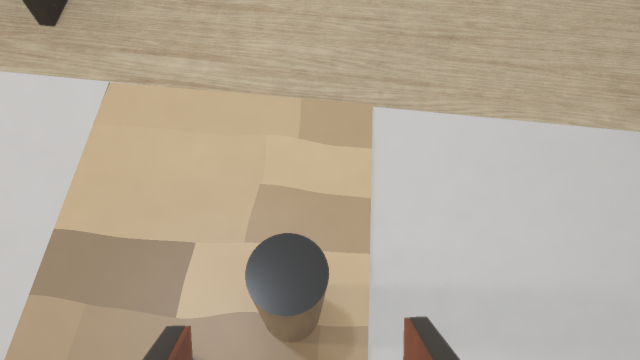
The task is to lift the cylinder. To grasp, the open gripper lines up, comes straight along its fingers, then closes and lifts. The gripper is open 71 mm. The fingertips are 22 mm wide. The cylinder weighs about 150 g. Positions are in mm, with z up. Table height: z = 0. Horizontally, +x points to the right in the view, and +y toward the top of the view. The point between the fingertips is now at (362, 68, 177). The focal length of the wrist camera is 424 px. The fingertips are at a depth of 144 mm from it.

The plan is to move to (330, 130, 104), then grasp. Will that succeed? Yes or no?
No

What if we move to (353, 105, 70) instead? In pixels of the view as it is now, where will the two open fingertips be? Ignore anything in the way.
(226, 304) and (345, 300)
